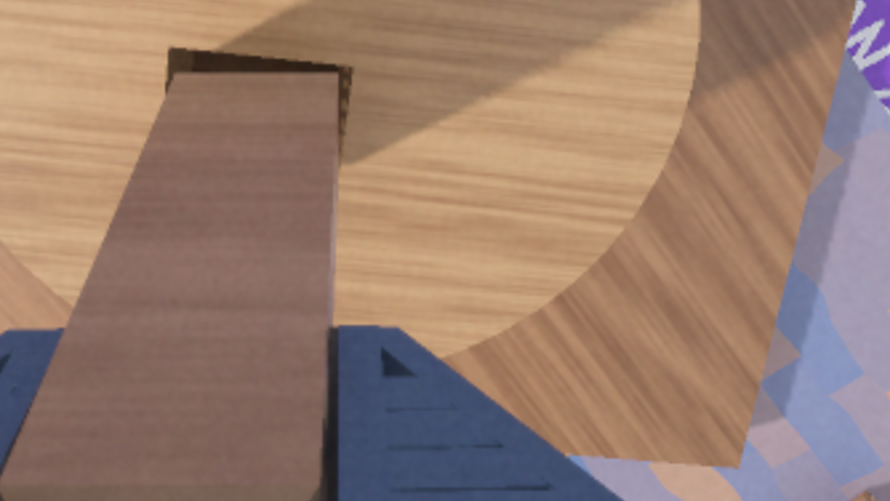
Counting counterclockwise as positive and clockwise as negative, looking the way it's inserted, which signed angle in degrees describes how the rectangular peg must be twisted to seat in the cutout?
-7°

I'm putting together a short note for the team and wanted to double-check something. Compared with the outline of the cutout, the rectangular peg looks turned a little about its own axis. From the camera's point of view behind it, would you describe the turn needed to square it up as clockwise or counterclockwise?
Clockwise
